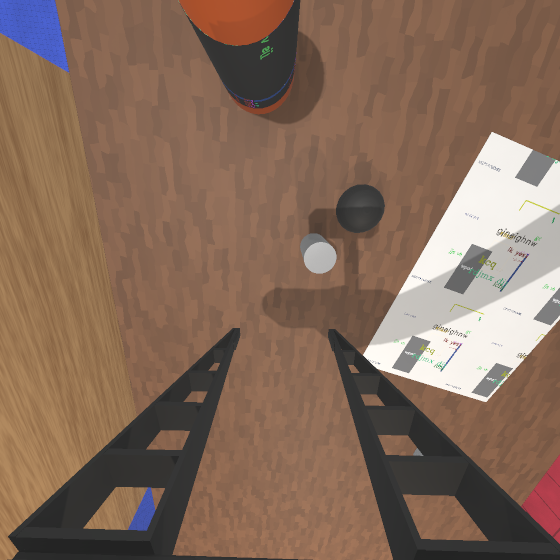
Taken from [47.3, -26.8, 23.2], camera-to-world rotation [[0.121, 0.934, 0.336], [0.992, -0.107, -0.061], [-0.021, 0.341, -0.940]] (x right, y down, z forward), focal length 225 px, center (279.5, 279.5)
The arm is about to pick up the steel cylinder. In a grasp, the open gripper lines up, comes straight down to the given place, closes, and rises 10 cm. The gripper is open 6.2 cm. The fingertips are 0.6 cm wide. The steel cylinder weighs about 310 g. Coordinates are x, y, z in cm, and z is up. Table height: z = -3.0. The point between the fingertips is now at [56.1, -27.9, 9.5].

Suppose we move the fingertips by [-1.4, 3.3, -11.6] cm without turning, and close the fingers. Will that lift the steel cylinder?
No.

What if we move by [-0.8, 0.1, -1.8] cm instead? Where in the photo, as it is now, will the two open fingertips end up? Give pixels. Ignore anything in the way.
[243, 309] and [324, 310]

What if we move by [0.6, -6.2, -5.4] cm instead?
[188, 312] and [253, 312]

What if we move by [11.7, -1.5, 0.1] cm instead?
[247, 447] and [317, 449]

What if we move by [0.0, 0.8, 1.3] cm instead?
[248, 341] and [344, 343]

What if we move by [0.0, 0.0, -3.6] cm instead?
[248, 308] and [320, 309]

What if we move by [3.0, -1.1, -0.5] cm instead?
[234, 362] and [314, 363]

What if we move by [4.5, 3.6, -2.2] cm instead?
[295, 358] and [368, 359]

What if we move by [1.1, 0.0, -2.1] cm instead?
[247, 329] and [324, 330]
